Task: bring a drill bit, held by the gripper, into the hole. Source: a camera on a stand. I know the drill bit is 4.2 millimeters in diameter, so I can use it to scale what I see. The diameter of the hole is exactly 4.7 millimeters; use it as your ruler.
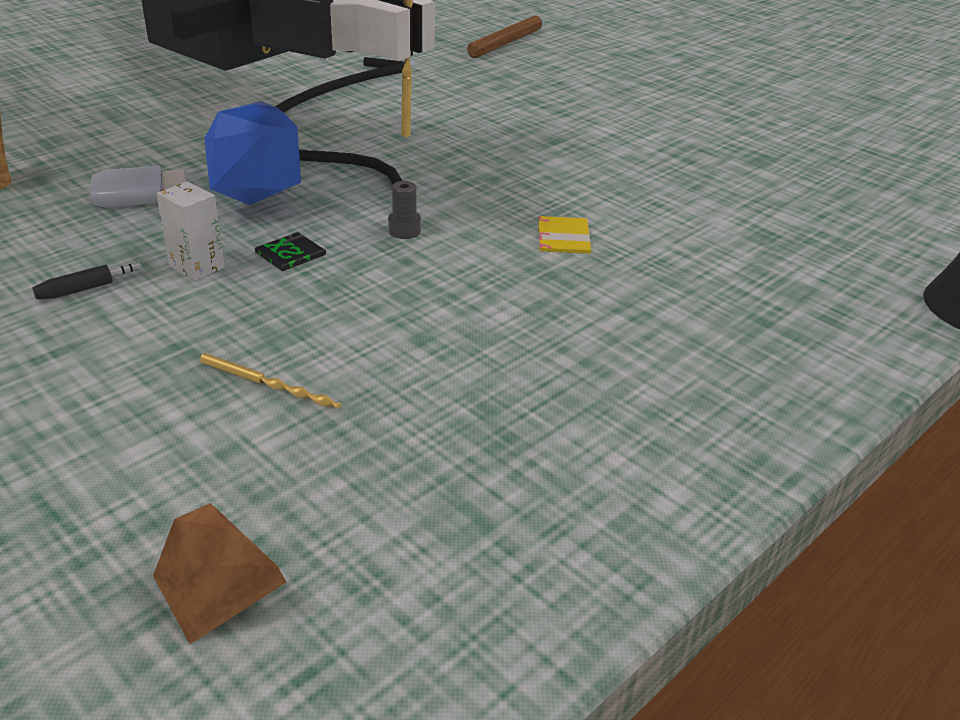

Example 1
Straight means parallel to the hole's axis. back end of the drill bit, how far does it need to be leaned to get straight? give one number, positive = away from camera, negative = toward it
+2°
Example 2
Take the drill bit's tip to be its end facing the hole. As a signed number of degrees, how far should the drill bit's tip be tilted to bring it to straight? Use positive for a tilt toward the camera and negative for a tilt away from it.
+2°
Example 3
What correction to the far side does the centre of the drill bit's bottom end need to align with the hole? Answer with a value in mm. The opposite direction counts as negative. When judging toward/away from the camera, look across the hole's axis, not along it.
-3.4
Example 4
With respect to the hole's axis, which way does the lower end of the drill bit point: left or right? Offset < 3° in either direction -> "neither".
neither
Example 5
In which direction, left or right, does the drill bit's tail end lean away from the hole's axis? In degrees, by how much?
1° right
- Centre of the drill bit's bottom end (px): [405, 135]
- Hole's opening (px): [404, 185]
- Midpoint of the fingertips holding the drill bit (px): [416, 31]
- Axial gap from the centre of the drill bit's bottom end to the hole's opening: 23.4 mm
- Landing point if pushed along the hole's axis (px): [406, 182]
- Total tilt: 2°
